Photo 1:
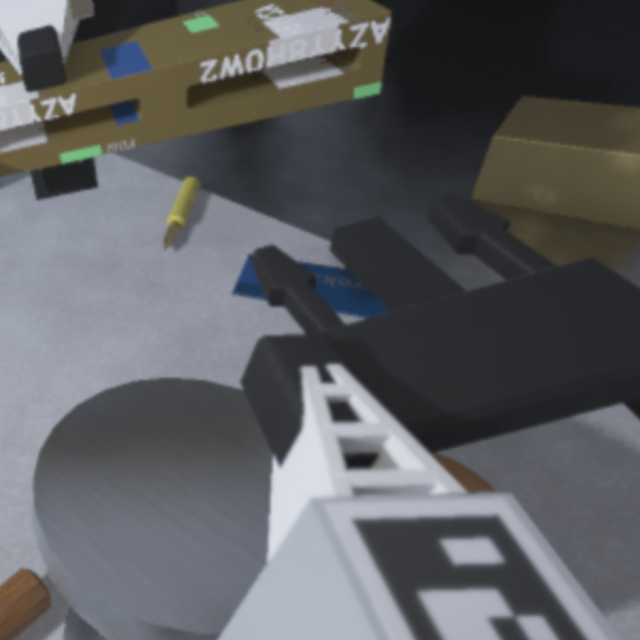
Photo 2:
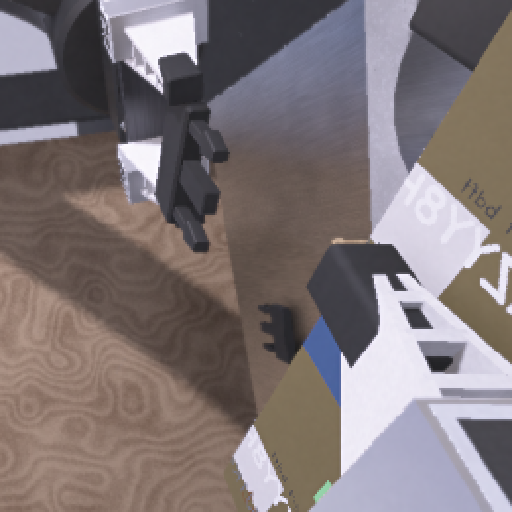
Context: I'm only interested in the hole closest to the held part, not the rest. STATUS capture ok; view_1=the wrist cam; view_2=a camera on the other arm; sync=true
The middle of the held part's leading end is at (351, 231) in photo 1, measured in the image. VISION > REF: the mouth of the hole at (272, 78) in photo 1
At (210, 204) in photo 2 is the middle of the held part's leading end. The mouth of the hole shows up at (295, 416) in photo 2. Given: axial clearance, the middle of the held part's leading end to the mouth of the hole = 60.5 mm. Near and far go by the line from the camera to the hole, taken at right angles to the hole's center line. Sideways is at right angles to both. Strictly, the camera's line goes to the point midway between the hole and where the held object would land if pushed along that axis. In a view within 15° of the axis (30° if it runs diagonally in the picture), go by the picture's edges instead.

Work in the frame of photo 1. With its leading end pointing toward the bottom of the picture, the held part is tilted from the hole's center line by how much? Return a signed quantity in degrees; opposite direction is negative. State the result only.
-2

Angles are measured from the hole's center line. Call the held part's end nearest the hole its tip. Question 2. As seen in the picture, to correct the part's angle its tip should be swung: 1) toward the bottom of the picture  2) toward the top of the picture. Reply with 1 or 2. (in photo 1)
1

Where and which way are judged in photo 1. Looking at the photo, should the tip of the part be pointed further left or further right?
It should be pointed further right.

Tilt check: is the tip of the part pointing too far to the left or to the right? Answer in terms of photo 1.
left

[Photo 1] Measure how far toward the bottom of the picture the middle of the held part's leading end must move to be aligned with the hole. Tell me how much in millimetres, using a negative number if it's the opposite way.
-5.0

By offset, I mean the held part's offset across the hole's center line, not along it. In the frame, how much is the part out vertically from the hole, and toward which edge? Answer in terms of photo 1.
5.0 mm, toward the bottom edge

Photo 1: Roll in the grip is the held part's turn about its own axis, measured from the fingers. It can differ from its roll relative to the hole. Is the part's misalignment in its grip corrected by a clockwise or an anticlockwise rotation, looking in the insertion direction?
Clockwise
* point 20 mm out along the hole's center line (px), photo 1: (303, 110)
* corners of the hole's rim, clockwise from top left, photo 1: (186, 86), (363, 44), (360, 70), (187, 109)
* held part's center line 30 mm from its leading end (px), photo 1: (488, 358)
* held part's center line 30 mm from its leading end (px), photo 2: (179, 156)
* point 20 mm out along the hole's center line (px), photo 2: (254, 337)
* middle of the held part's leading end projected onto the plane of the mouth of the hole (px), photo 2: (322, 399)
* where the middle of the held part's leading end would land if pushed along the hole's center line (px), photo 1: (244, 99)

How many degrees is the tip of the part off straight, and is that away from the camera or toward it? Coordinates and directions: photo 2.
11°, toward the camera
